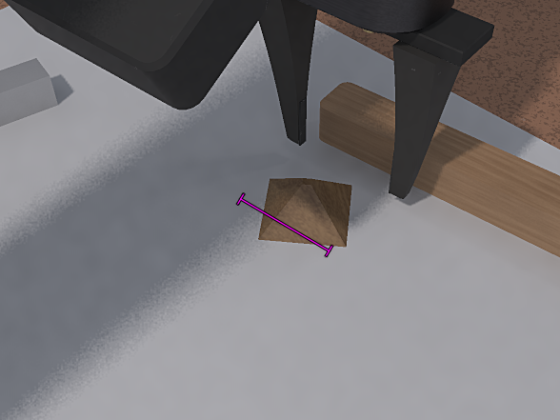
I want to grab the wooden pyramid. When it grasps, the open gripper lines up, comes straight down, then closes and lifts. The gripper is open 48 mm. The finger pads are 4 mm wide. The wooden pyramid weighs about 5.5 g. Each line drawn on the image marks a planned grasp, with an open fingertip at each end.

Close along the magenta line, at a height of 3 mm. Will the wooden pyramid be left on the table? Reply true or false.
true
